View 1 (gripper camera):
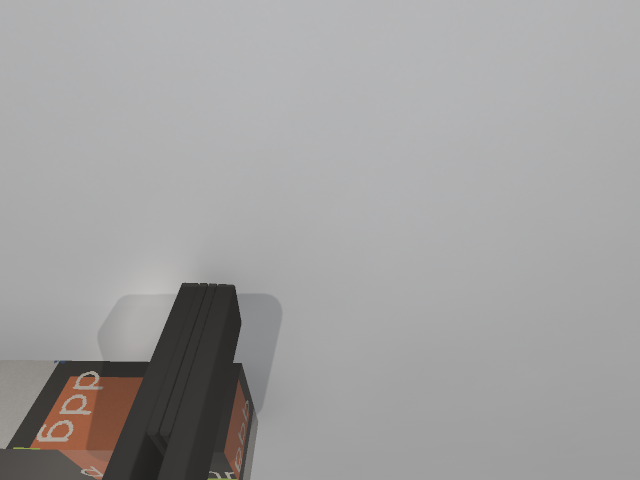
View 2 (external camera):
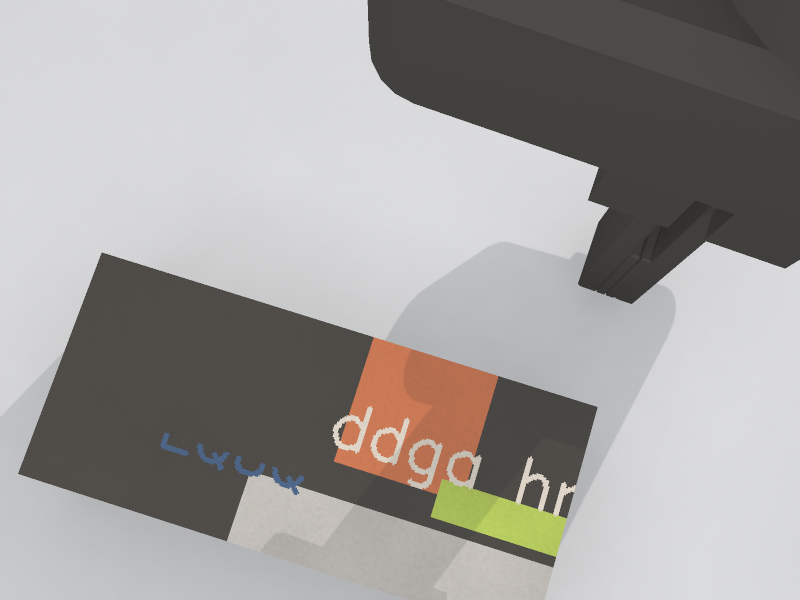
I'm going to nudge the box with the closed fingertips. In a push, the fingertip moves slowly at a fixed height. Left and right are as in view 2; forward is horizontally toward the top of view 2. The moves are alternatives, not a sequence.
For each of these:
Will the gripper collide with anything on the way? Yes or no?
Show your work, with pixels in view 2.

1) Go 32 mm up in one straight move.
Path of the gripper's tip: (615, 262) to (645, 229)
Height above the table: 5 mm to 37 mm
Nothing is in the way.
Answer: No

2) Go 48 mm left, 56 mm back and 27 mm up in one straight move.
Path of the gripper's tip: (615, 262) to (433, 483)
Height above the table: 5 mm to 32 mm
After 37 mm, a finger hits the box at (559, 396).
Answer: Yes
